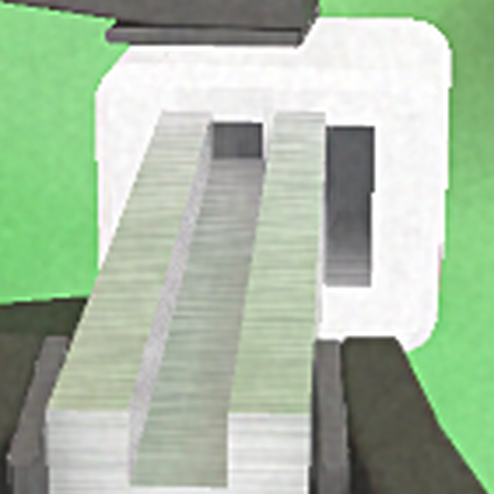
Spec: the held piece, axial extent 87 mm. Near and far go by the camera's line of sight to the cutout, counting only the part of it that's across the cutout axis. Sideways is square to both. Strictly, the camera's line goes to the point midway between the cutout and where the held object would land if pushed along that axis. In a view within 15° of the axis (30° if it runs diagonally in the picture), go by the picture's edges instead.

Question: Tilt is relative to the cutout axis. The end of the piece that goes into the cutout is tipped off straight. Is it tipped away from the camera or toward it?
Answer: away

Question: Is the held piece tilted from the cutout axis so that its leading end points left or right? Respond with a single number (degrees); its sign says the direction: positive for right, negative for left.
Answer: -4

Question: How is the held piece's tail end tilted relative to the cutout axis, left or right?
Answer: Right

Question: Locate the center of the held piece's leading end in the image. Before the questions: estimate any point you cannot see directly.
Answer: (243, 189)

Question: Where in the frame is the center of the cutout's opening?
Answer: (289, 205)

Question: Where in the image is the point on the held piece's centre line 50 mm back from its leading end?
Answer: (213, 347)

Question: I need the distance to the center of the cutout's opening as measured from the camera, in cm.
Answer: 22.0 cm

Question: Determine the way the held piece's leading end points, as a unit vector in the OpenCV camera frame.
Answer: [0.04, -0.33, 0.94]

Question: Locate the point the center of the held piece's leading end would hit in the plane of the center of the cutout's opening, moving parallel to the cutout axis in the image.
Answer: (244, 187)
